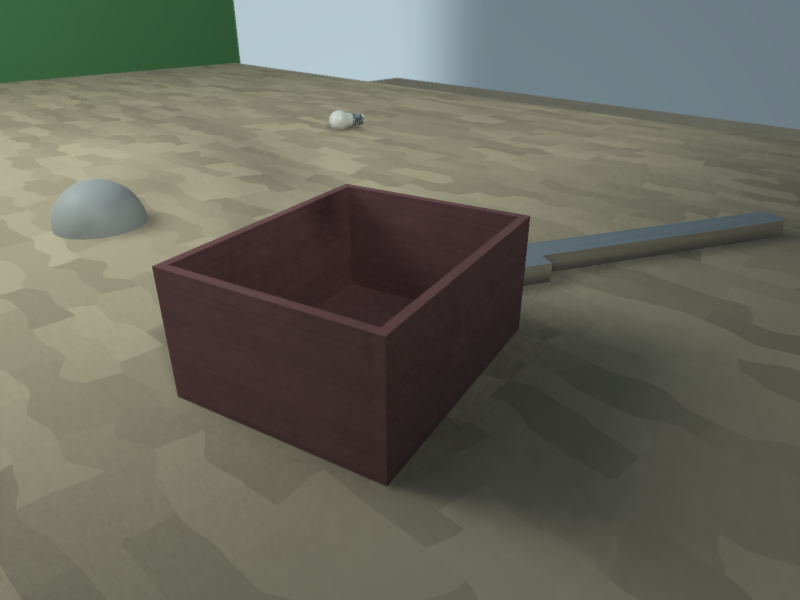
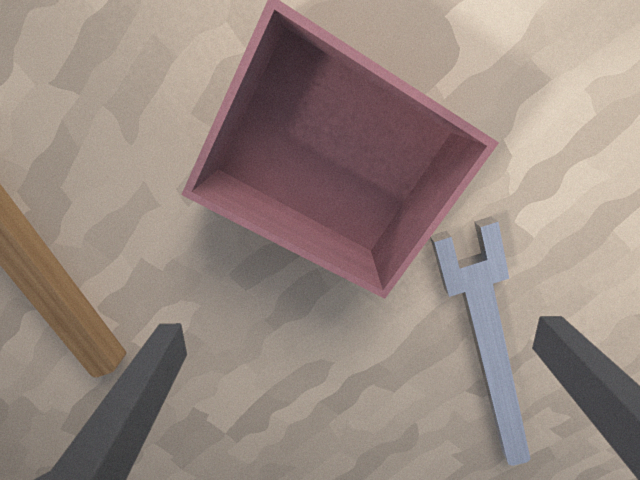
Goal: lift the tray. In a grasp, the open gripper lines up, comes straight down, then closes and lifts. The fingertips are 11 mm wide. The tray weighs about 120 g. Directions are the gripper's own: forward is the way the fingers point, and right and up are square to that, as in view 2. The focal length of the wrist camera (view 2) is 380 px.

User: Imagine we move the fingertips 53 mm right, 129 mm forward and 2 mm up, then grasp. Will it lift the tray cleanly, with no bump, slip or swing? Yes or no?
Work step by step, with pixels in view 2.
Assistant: Open fingertips: [343, 200] and [511, 197]
Their height above the table: 25 mm
Way in: clear.
The fingers overlap it by 33 mm from their tips.
Width at the pads: 10 mm
Once gripped, the pads press on it head-on.
Weight: about 120 g
Center of mass: [333, 156], 60 mm horizontally from the middle of where it's gripped
The pads can hold that.
Answer: Yes
